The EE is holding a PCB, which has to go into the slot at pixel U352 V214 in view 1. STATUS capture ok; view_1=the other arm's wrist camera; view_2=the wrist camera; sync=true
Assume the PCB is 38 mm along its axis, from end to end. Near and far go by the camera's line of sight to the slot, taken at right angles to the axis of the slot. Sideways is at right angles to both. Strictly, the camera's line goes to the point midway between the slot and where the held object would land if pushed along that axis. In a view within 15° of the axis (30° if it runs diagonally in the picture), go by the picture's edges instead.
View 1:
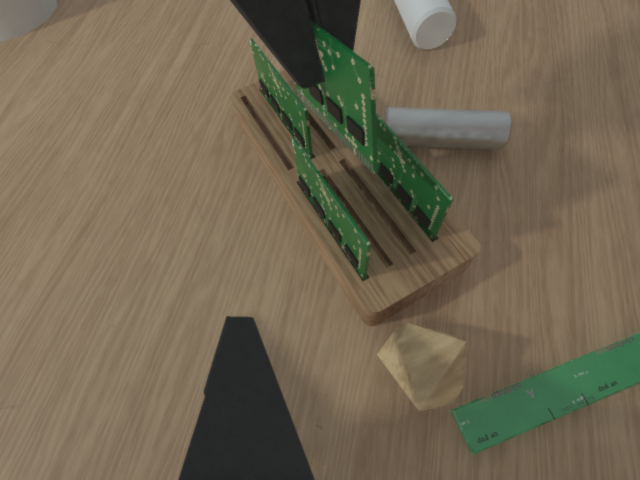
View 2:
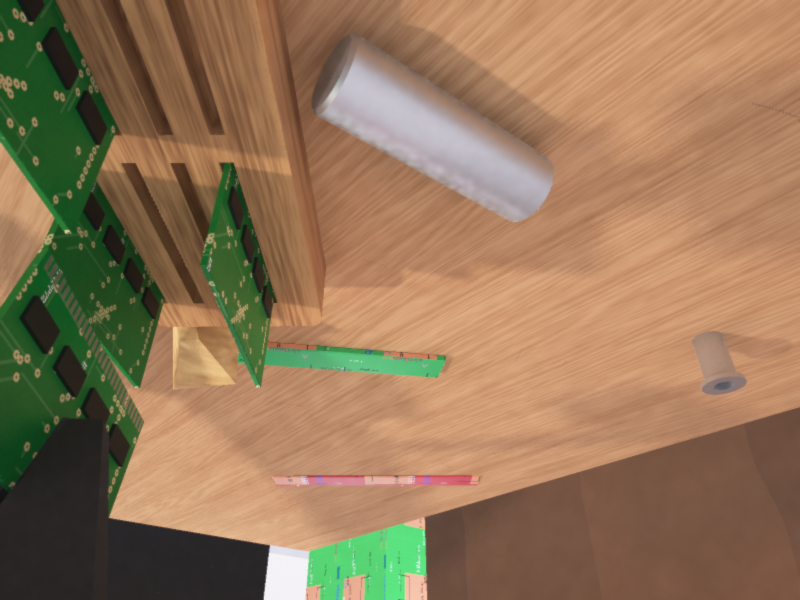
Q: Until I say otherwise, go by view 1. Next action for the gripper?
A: Tilt the PCB's tail end 6° to the right and 9° toward the viewer, pivoting on its leading end. Shift the PCB 8 mm to the right and 12 mm toward the viewer. Then slide it straight in.
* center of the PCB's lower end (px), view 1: (333, 129)
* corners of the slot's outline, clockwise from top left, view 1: (317, 171), (323, 168), (393, 264), (386, 268)
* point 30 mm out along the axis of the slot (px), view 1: (354, 175)
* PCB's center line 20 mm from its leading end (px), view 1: (325, 81)
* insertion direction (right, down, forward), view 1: [0.06, 0.46, 0.89]
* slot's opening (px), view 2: (168, 243)
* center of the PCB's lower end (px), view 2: (100, 348)
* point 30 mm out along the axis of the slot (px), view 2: (143, 330)
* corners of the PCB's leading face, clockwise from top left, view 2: (43, 251), (51, 251), (143, 419), (137, 419)
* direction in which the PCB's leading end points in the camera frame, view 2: [0.00, -0.70, 0.71]
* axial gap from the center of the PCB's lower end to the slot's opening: 44 mm
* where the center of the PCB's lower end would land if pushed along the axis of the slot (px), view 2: (147, 209)
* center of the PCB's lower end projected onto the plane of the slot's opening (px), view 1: (335, 193)

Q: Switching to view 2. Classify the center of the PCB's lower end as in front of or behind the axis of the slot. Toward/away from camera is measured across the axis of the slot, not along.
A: in front
